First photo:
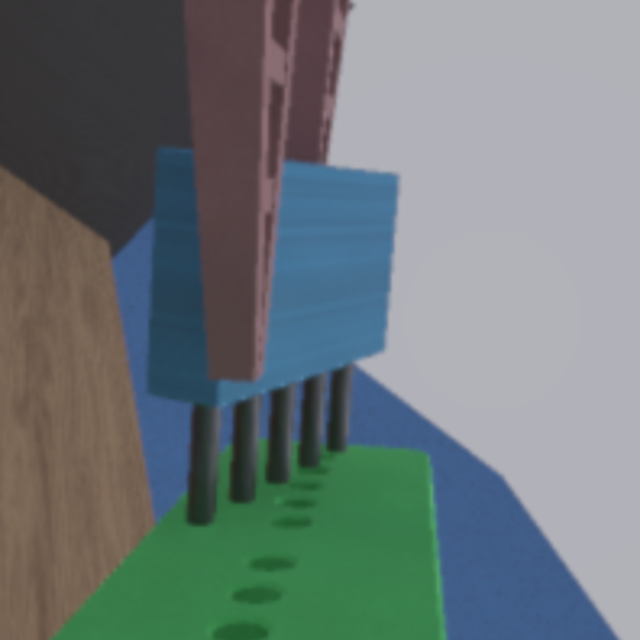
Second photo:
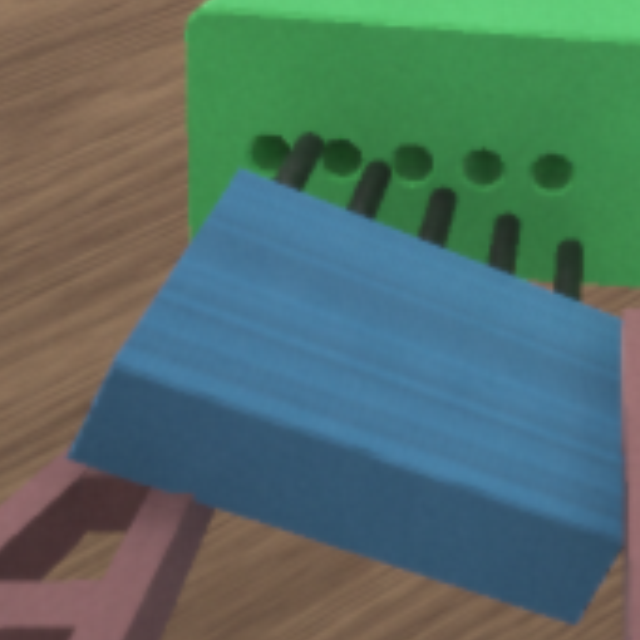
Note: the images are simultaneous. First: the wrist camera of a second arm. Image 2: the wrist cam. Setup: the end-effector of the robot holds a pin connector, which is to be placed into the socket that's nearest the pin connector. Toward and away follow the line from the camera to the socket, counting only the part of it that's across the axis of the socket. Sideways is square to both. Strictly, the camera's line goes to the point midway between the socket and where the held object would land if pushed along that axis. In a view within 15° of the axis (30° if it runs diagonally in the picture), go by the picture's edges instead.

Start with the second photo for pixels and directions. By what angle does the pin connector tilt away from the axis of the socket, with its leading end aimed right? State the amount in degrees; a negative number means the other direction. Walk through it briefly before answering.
Leading end at (443, 199)
30 mm back along its center line: (388, 396)
If it were straight, that would be at (362, 395)
The difference has a component of 24.0 px right
At about 11.75 px/mm, that's 24.0 / 11.75 = 2.0 mm
Its tail end leans asin(2.0 / 30) = 4° that way, so its leading end points left
Final answer: -4

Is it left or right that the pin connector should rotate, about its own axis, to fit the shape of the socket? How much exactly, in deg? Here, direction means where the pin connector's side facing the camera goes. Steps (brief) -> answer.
Across its leading end, its midline runs from (297, 139) to (581, 255)
Matched to the socket, that would run from (284, 195) to (597, 203)
So it's rolled about 23° right
Final answer: 23 degrees left

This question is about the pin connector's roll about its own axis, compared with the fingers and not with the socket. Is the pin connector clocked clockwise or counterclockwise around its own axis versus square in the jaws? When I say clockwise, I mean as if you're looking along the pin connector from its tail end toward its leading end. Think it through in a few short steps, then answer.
Across its leading end, its midline runs from (297, 139) to (581, 255)
Square in the fingers, that would run from (284, 195) to (597, 203)
So it's rolled about 23° clockwise
Final answer: clockwise
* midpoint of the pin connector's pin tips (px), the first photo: (277, 480)
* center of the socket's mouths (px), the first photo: (305, 484)
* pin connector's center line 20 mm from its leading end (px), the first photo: (287, 329)
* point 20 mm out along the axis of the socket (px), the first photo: (316, 337)
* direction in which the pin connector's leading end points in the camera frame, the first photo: [-0.10, 0.98, 0.15]
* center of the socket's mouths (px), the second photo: (411, 165)
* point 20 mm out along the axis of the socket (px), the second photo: (356, 275)
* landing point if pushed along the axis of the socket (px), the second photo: (446, 192)
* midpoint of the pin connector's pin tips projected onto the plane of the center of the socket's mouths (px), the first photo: (276, 490)

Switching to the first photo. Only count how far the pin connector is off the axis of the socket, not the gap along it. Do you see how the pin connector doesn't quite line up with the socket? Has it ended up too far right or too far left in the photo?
It's ended up too far left.

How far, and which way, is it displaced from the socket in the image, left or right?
3.6 mm left
